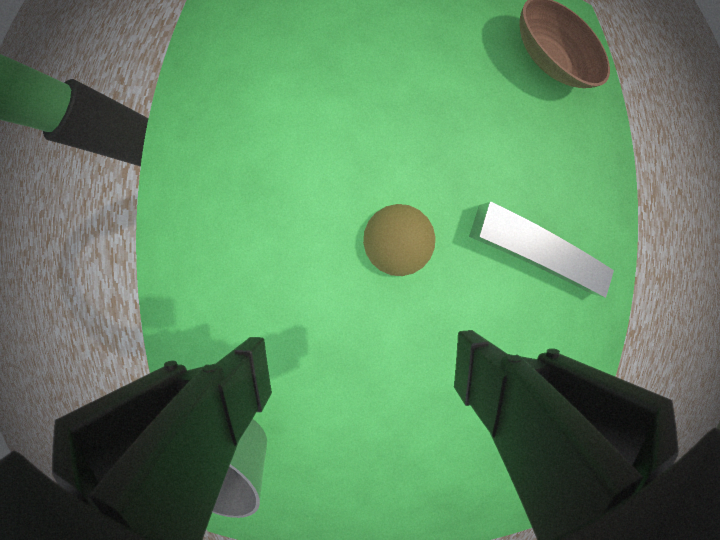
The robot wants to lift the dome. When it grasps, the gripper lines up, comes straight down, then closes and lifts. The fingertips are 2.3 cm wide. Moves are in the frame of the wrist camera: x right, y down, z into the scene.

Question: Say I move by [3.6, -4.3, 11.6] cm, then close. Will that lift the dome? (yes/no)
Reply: yes

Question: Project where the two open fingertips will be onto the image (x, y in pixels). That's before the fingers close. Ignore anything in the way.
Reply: [358, 265] and [453, 262]

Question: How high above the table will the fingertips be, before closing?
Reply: 0.4 cm

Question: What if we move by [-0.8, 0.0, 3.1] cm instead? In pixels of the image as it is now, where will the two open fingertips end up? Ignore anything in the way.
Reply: [270, 347] and [421, 343]

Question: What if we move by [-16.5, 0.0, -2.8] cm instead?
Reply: [22, 336] and [81, 352]
